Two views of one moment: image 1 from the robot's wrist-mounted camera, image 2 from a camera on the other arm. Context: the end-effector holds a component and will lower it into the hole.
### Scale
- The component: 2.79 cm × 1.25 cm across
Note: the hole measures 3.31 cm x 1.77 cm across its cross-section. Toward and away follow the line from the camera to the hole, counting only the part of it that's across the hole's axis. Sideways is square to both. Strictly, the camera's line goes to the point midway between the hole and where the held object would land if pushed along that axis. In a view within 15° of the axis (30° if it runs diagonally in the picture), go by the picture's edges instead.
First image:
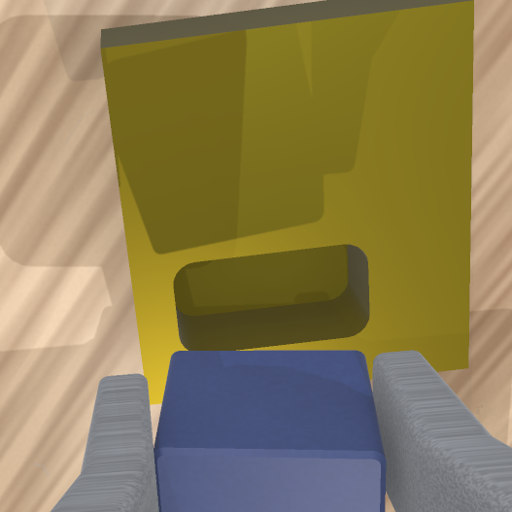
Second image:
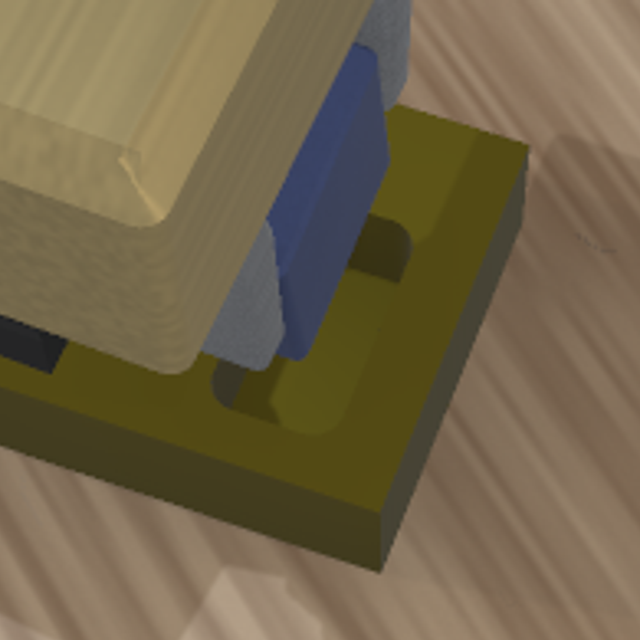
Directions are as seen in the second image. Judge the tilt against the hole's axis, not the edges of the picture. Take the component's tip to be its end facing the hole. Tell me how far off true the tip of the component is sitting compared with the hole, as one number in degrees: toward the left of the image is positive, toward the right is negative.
-4°
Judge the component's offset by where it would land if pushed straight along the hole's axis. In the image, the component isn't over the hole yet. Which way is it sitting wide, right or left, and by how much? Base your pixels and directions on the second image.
Left, 0.9 mm
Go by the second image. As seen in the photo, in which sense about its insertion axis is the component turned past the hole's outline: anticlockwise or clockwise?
clockwise
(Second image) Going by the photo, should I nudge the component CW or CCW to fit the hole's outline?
Nudge it 2° CCW.
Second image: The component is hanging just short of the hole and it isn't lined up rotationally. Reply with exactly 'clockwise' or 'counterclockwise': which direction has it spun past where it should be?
clockwise
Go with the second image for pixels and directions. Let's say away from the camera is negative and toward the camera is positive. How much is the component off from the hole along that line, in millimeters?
+5.1 mm
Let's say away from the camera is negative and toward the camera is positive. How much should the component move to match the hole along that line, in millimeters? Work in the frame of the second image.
-5.1 mm
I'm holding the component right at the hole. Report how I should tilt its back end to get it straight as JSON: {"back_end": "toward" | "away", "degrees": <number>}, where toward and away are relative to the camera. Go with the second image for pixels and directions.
{"back_end": "away", "degrees": 9}
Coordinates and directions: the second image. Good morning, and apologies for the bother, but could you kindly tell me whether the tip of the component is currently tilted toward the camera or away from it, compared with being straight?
Away
